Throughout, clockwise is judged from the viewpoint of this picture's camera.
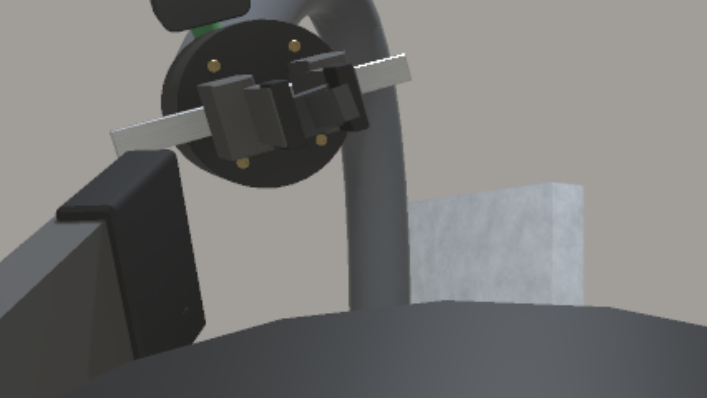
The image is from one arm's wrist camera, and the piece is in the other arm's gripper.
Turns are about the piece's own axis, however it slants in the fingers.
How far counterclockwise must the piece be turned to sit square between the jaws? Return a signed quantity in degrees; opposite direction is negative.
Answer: -4
